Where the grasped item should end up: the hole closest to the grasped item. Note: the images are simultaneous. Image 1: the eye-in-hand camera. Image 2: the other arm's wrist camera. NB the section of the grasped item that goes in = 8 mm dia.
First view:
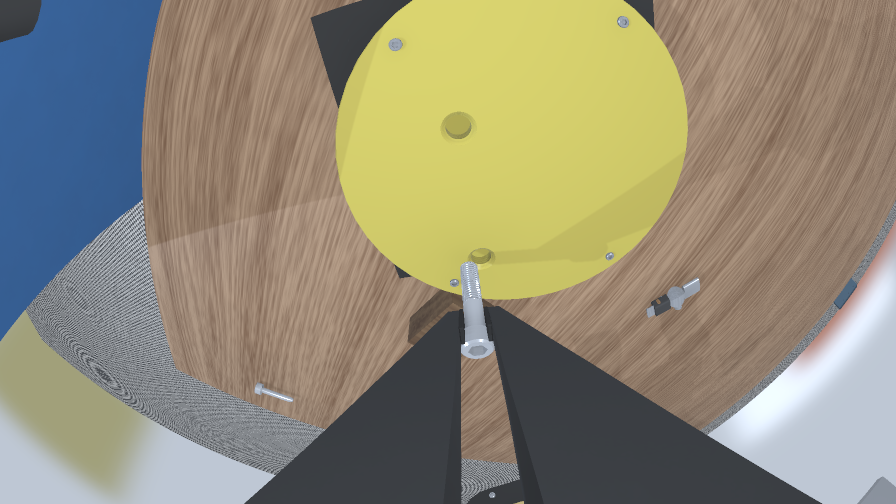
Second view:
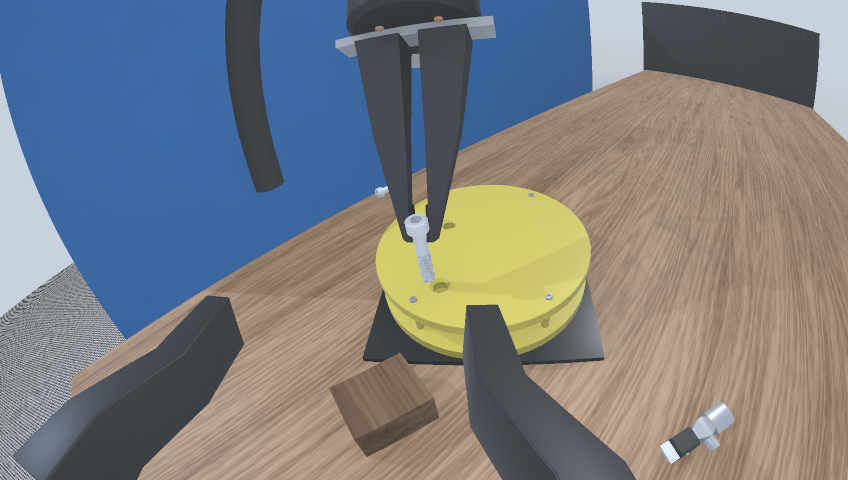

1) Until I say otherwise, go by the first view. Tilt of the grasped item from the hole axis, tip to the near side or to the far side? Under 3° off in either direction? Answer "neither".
neither
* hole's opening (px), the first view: [481, 259]
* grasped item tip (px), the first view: [468, 267]
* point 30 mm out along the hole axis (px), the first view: [489, 308]
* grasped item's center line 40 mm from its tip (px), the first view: [476, 341]
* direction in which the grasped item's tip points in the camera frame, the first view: [-0.03, -0.63, 0.77]
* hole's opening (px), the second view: [439, 285]
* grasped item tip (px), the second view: [428, 278]
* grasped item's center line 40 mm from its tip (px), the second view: [417, 226]
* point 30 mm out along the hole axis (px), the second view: [432, 247]
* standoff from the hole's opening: 5.1 mm
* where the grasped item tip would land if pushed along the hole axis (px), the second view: [429, 284]
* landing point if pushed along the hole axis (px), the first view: [467, 260]
